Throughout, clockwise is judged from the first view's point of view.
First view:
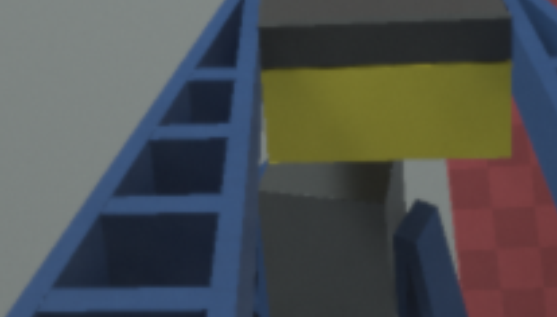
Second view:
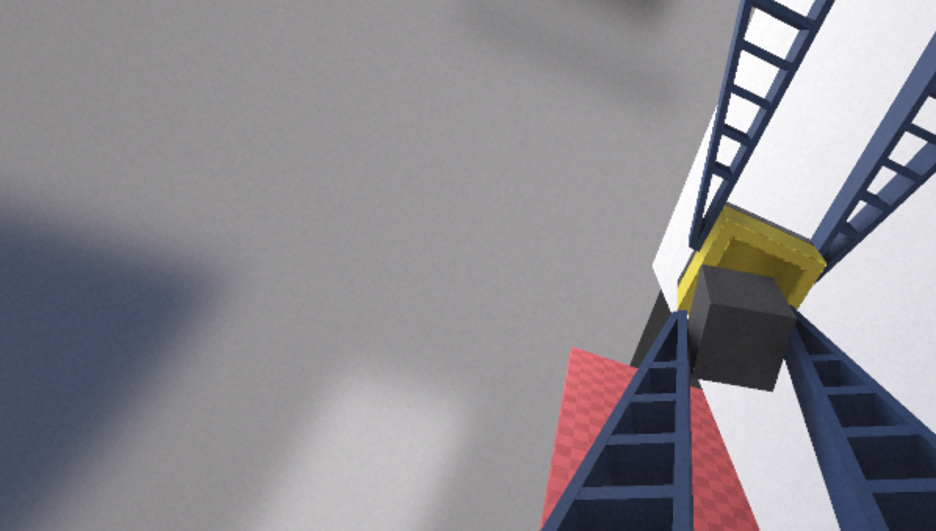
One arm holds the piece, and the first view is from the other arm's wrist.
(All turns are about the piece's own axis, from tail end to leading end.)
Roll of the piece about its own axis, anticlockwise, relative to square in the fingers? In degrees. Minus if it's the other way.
+16

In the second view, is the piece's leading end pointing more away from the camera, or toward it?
Away

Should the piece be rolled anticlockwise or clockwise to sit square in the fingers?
Clockwise
